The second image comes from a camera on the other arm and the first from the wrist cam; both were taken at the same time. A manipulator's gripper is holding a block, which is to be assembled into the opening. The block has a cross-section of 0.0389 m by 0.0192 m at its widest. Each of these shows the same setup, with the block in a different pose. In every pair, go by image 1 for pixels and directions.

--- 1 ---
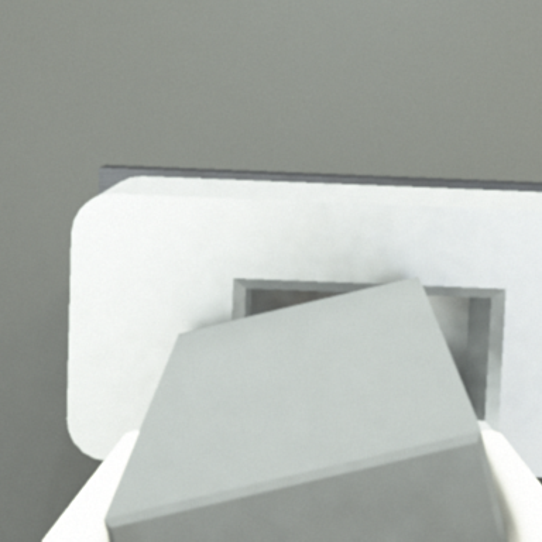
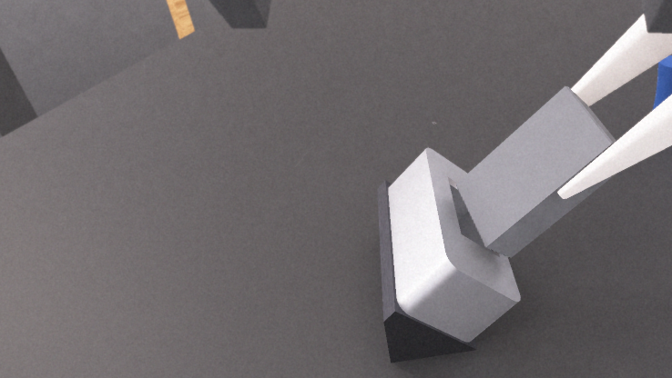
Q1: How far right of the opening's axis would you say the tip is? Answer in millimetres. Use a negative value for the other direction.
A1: -8.8
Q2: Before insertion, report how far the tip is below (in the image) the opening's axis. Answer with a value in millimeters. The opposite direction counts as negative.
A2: -0.6
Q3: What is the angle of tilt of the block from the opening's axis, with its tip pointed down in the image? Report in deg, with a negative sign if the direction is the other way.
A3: -3
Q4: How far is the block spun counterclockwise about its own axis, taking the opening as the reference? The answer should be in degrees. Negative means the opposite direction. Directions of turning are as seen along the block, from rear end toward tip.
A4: 16
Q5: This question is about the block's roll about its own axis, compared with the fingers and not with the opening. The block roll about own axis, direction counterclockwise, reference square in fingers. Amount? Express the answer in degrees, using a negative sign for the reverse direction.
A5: 14
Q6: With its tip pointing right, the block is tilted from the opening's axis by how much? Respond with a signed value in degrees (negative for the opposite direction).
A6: 0
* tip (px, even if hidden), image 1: (312, 361)
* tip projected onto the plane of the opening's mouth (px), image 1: (312, 354)

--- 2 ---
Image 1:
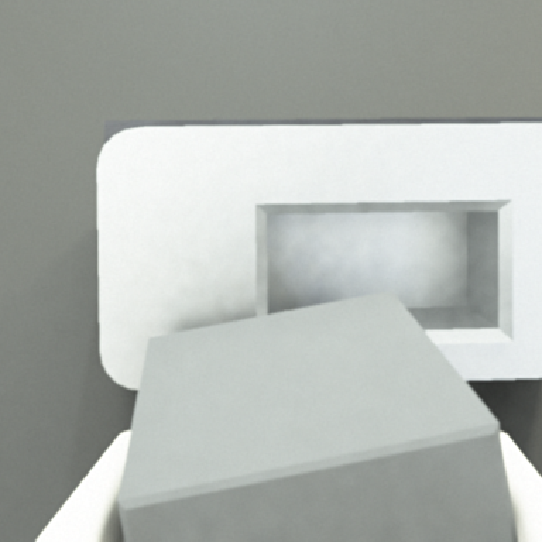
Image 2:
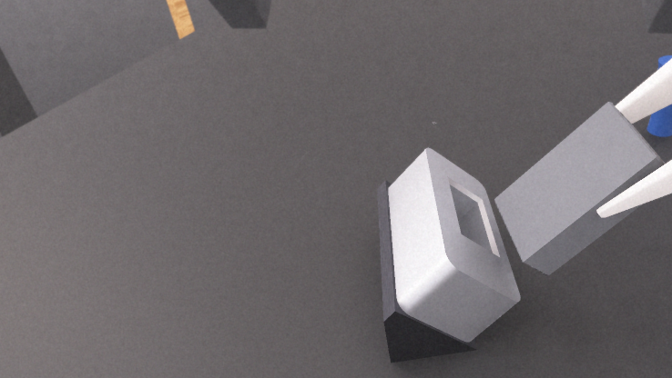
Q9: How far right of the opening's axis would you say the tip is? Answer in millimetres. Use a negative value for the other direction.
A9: -18.7
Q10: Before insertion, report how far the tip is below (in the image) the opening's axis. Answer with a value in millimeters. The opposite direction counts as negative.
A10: 13.7
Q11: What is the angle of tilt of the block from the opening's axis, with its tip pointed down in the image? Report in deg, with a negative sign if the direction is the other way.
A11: -3
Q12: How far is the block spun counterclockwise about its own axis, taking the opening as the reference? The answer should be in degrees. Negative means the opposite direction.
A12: 10
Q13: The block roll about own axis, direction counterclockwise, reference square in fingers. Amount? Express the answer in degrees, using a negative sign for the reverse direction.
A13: 10
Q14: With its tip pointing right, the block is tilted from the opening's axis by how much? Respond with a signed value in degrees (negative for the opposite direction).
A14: 0
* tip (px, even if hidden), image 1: (281, 371)
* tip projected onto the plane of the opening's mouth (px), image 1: (276, 355)

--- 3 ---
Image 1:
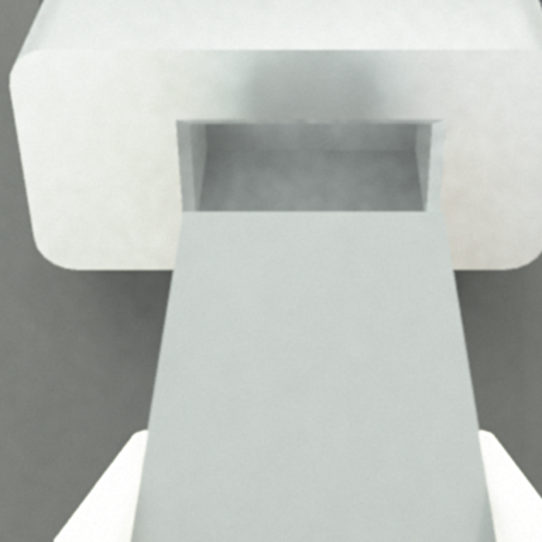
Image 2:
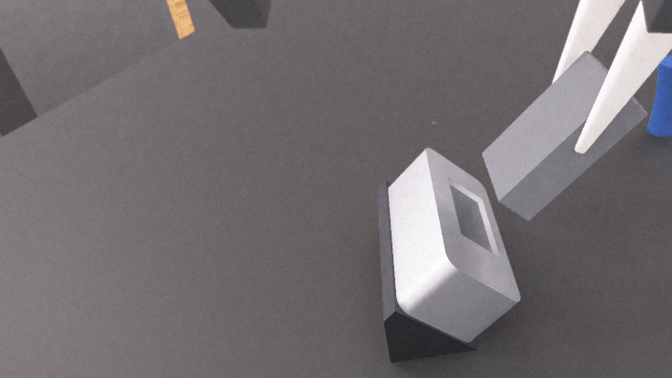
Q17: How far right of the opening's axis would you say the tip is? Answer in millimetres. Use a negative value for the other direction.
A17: 0.4
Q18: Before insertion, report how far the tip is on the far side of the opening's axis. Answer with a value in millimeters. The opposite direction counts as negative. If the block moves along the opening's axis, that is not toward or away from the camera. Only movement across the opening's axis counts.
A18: 0.3
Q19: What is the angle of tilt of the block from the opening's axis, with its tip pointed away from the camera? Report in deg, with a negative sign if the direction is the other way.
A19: 0
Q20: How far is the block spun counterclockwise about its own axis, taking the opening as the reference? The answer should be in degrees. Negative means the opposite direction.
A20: 0
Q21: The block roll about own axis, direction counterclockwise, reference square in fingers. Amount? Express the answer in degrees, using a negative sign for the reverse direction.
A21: 0
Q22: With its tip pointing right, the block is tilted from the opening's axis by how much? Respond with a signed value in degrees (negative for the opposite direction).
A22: 0
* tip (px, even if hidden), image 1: (313, 259)
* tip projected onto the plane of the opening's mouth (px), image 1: (313, 183)

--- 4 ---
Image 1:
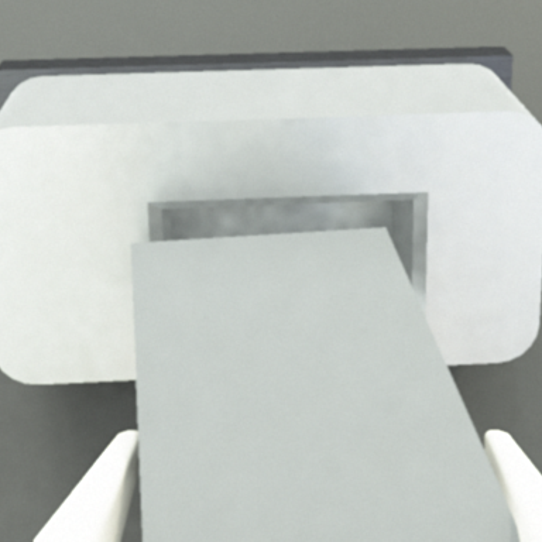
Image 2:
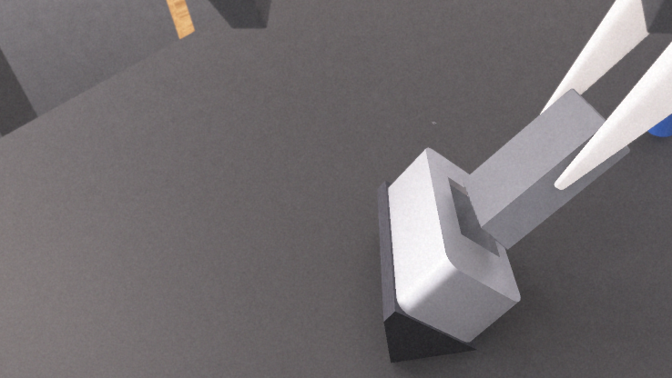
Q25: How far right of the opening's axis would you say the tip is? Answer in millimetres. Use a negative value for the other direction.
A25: -5.1
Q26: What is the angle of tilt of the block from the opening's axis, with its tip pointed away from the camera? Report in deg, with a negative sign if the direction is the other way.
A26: -8
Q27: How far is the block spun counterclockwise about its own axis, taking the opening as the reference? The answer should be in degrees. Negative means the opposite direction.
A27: -1
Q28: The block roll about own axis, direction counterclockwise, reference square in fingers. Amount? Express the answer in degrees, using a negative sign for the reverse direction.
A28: -1
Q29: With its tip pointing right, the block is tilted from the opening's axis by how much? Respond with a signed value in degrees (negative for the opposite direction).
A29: -4
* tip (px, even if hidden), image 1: (259, 286)
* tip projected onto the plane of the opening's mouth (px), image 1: (258, 271)
